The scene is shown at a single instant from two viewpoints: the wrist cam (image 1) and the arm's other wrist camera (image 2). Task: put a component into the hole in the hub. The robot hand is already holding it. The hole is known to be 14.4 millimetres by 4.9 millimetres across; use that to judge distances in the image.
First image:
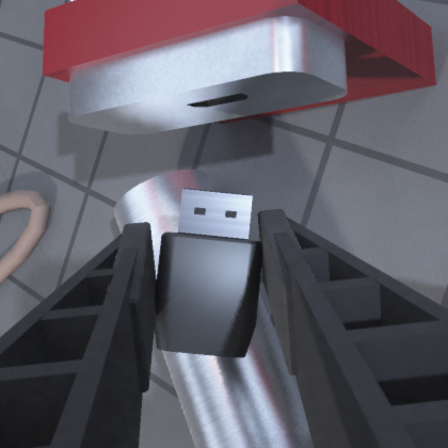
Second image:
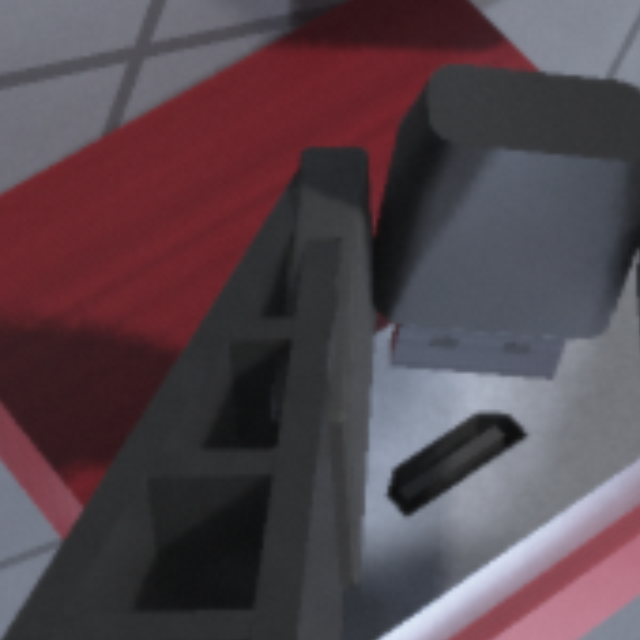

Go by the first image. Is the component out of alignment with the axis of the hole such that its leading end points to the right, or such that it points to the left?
Right
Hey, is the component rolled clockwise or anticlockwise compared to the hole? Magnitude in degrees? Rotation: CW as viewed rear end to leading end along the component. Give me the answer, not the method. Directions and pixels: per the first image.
38 degrees clockwise
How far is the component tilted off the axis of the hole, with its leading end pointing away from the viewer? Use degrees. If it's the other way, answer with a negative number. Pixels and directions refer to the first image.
-4
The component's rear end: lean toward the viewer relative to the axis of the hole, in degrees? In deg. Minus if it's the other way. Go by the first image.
-4
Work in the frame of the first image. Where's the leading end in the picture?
[217, 191]
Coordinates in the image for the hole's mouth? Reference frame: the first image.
[219, 101]
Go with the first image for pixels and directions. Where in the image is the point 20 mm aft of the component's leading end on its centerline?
[207, 292]
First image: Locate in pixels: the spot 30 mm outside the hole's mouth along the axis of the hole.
[222, 247]
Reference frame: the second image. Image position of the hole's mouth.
[452, 458]
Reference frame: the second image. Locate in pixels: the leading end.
[471, 353]
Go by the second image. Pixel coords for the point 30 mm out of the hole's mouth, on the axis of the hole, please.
[469, 278]
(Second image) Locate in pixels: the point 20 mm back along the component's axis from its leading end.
[514, 205]
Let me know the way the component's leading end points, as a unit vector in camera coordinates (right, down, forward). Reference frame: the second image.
[-0.20, 0.61, 0.76]
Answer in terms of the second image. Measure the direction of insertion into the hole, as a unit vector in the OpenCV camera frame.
[-0.09, 0.55, 0.83]
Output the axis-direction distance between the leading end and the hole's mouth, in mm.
19.0
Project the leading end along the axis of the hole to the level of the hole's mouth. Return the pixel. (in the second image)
[460, 461]
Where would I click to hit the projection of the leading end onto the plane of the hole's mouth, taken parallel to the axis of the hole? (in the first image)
[215, 100]
